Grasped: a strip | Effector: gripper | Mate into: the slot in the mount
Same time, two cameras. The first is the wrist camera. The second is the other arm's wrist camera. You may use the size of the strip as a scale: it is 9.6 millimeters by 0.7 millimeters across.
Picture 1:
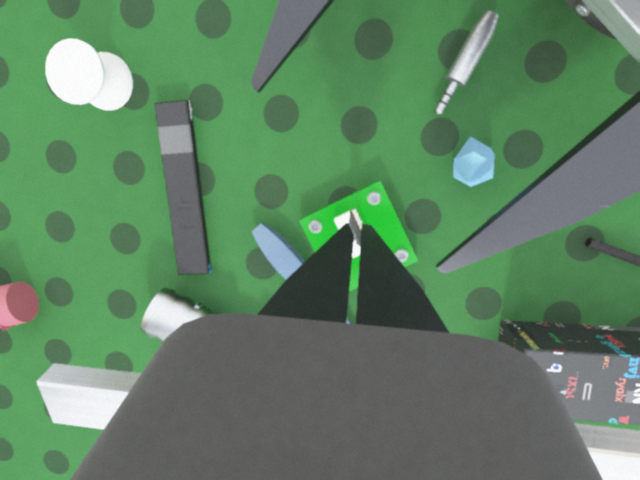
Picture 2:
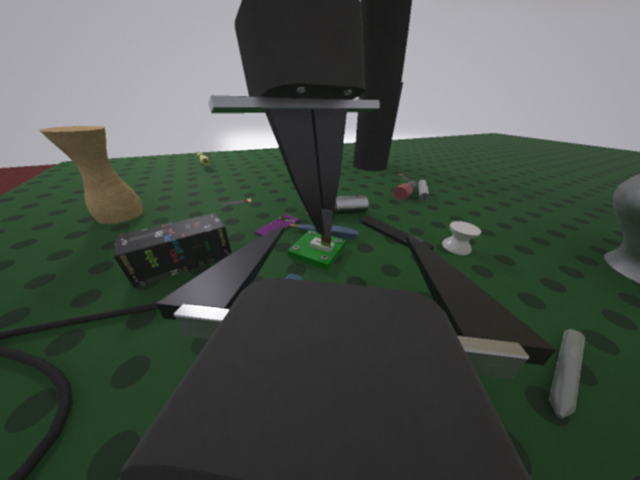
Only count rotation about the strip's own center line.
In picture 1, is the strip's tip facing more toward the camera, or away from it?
away
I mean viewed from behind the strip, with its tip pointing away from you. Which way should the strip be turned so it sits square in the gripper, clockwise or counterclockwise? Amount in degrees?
clockwise, 29 deg
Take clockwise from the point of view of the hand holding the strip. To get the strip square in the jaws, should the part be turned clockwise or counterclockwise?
clockwise
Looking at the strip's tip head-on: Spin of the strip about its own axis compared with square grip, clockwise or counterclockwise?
clockwise
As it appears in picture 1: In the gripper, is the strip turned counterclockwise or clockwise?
counterclockwise
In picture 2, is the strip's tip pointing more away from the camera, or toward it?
away
